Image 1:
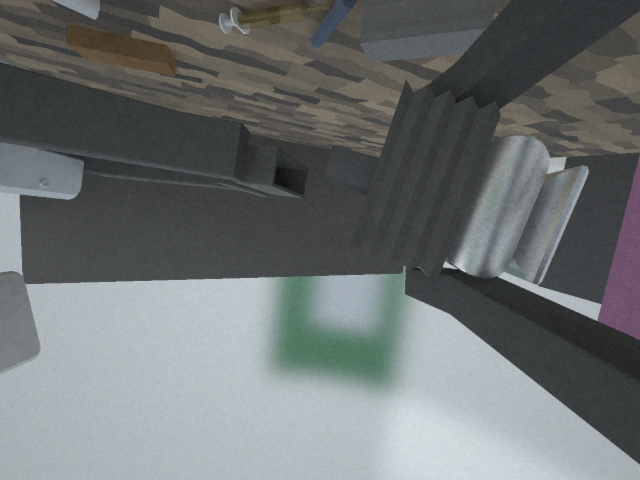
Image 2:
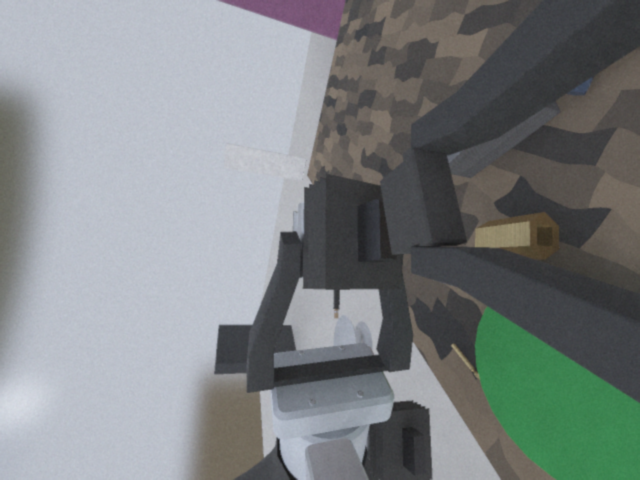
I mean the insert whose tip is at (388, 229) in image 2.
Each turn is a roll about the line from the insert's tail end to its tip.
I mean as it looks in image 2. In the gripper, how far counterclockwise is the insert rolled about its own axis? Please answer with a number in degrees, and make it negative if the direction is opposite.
-4

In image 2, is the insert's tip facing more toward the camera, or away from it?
Toward

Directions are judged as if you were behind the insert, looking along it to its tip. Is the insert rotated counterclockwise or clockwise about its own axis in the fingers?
Counterclockwise
